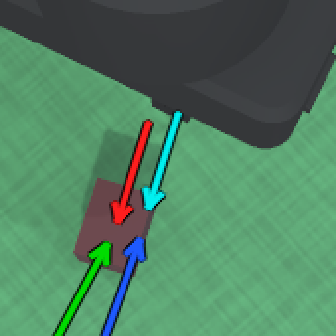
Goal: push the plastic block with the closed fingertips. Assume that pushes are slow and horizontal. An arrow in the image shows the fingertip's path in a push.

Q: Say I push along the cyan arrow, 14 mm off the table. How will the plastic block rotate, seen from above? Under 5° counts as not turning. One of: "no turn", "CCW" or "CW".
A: CW
